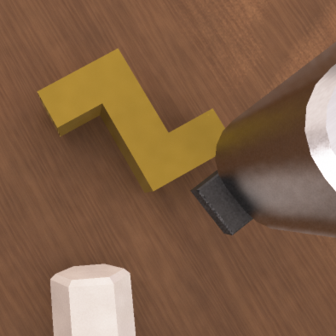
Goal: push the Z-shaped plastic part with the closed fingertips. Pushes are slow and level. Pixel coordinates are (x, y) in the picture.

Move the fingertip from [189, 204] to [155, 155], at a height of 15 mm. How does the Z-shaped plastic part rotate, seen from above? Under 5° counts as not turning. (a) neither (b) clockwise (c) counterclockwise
a
